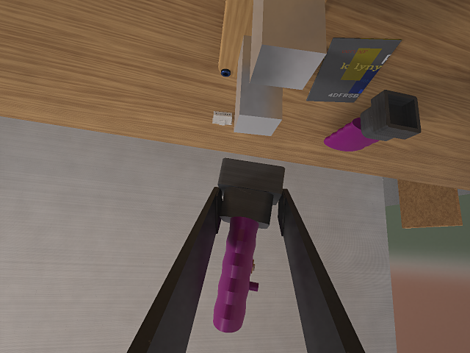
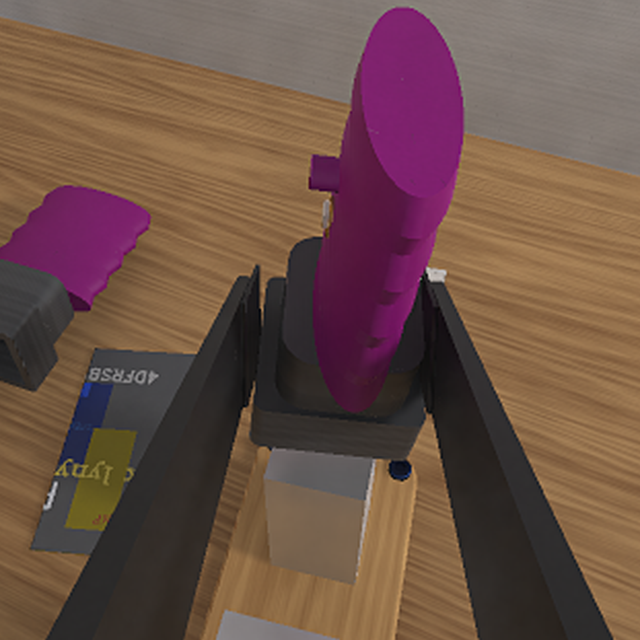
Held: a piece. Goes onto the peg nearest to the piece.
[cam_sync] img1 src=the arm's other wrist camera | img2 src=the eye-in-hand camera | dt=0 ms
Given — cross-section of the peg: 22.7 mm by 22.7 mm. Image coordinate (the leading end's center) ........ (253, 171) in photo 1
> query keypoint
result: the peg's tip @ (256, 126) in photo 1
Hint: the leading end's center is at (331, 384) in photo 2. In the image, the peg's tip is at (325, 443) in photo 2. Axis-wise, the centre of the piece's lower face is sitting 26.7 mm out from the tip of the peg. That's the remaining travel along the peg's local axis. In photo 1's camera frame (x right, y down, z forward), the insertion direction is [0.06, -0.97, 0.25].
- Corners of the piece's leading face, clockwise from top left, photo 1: (222, 157), (285, 166), (278, 183), (227, 175)
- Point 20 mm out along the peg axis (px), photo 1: (255, 160)
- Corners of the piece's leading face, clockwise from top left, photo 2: (262, 314), (403, 330), (409, 463), (247, 445)
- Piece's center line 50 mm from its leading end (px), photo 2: (379, 209)
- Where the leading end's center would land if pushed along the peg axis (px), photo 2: (328, 450)
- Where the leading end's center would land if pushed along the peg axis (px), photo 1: (255, 124)
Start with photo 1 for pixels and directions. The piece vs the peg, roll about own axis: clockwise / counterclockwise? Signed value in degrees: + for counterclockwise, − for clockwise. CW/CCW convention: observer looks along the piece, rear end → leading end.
11
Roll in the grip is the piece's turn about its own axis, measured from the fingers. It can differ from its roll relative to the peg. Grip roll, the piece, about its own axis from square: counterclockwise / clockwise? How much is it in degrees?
0 degrees
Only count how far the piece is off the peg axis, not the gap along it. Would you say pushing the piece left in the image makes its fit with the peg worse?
Yes
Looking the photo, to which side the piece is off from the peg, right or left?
Left
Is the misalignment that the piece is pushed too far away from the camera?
No
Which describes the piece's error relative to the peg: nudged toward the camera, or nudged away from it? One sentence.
It's nudged toward the camera.
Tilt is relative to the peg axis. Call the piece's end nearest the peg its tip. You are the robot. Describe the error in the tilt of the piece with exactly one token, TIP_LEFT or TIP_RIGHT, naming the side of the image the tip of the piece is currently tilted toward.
TIP_RIGHT
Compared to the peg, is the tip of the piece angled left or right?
Right.
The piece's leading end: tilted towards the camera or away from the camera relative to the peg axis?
Away
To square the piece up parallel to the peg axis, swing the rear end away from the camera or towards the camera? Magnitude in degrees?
Away, 2 degrees
